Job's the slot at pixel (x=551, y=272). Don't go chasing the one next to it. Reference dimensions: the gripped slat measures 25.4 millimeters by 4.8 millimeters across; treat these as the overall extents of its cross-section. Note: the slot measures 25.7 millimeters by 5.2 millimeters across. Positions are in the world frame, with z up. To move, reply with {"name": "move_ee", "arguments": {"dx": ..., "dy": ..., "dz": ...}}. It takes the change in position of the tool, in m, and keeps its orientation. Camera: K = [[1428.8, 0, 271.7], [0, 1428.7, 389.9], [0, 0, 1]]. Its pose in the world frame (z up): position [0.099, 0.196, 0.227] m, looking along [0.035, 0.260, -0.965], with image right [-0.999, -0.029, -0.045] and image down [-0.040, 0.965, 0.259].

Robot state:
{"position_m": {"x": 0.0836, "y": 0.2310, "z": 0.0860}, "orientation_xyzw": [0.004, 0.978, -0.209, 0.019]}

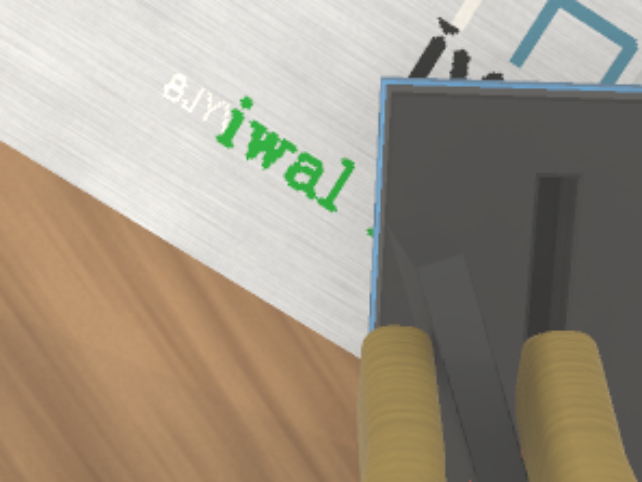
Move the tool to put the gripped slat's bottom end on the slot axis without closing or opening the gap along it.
{"name": "move_ee", "arguments": {"dx": -0.0175, "dy": -0.0016, "dz": 0.0000}}

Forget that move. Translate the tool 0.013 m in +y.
{"name": "move_ee", "arguments": {"dx": 0.0000, "dy": 0.0130, "dz": 0.0000}}
